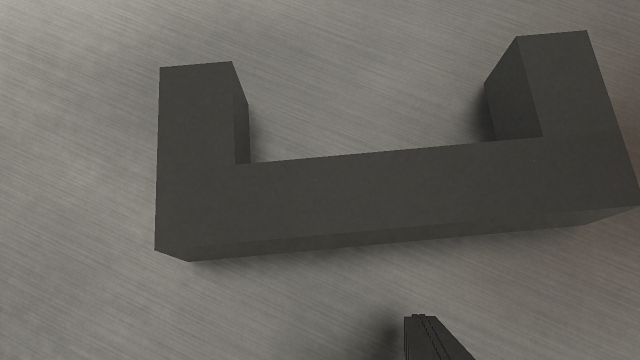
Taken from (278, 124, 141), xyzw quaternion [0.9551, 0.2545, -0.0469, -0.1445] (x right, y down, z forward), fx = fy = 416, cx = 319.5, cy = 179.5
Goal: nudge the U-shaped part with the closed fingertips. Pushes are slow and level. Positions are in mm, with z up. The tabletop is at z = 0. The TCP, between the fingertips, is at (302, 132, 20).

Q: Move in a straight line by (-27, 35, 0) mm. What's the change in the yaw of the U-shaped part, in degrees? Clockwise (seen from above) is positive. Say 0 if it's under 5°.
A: 0

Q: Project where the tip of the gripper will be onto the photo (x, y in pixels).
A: (387, 176)

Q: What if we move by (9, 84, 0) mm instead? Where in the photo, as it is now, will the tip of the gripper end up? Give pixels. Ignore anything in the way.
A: (559, 105)
